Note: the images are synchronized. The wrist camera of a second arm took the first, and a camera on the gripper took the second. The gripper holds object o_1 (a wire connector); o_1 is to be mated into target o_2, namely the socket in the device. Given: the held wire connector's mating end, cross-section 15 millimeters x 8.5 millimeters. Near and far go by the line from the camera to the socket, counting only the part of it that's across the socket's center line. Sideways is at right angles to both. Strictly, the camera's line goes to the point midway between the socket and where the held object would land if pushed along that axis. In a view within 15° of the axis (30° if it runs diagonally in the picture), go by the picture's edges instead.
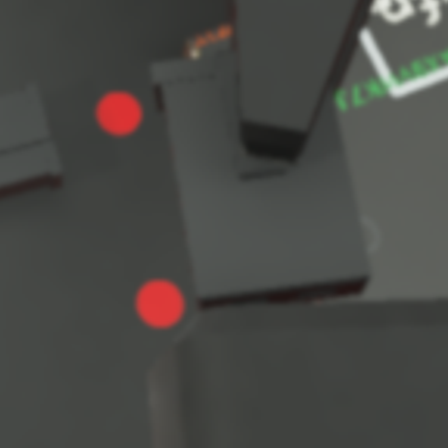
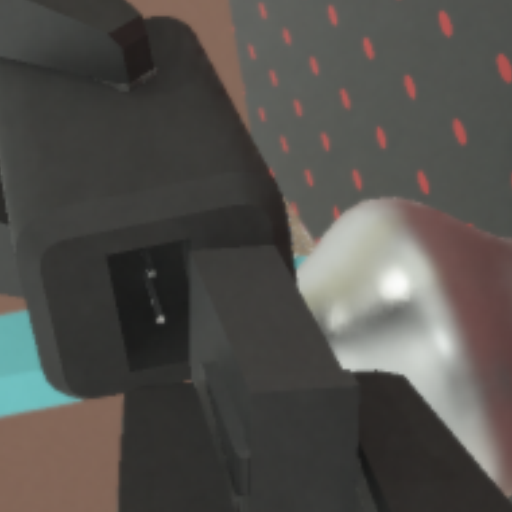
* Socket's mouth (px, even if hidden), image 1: (311, 324)
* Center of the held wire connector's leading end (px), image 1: (283, 298)
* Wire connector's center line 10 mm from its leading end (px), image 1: (261, 187)
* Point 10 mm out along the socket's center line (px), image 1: (296, 205)
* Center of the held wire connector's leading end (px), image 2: (231, 311)
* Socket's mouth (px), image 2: (159, 306)
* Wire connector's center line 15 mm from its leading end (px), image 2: (278, 415)
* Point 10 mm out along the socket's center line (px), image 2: (182, 376)
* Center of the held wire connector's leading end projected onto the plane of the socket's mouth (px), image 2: (222, 289)
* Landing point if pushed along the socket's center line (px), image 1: (287, 337)
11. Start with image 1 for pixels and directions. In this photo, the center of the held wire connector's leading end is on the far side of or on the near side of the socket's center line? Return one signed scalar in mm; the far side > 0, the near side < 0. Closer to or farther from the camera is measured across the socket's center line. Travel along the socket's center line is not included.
+6.4
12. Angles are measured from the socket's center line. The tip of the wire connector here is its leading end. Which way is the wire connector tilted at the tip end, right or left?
Right
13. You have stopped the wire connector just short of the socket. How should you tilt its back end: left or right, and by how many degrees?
Right, 4.0°
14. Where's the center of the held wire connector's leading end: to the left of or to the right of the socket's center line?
Left
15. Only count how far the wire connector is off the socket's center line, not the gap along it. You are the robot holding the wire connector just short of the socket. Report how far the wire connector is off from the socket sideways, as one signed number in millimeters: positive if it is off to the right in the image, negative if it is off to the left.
-2.1 mm
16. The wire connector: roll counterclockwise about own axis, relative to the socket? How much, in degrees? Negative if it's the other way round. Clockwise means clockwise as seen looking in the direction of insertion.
-9.0
